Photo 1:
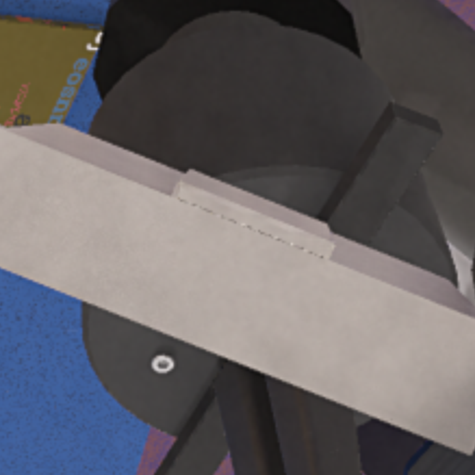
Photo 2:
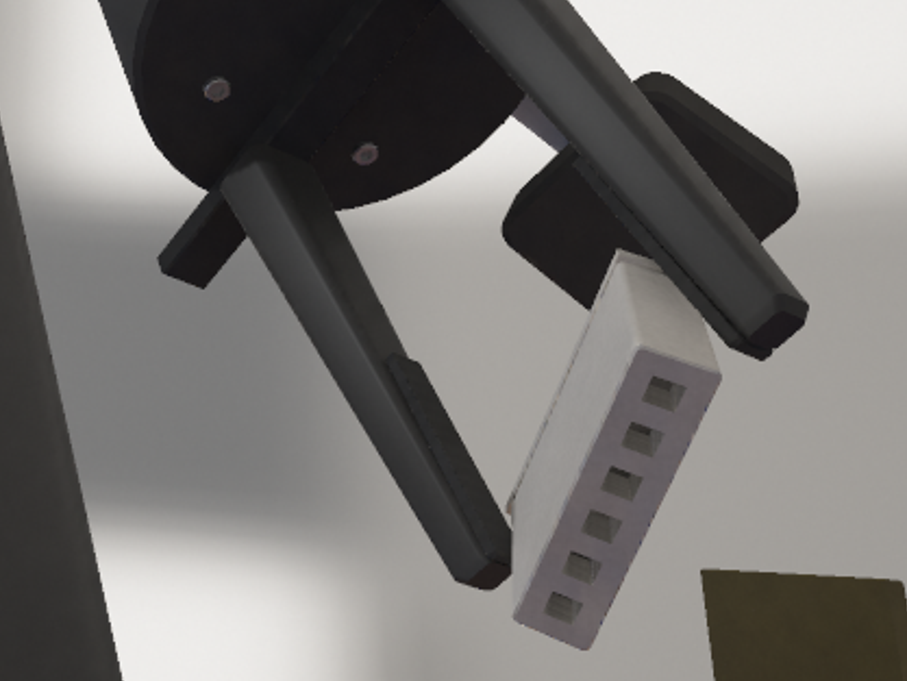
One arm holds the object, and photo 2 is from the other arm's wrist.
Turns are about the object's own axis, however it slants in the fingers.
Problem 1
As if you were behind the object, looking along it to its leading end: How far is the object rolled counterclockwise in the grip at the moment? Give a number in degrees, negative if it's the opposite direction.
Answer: -19
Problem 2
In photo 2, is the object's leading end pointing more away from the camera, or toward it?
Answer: Toward
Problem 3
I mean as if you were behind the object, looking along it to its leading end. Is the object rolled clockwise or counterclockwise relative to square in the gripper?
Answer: Clockwise
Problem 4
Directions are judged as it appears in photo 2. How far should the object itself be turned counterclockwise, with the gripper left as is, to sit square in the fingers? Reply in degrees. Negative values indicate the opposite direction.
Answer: -19
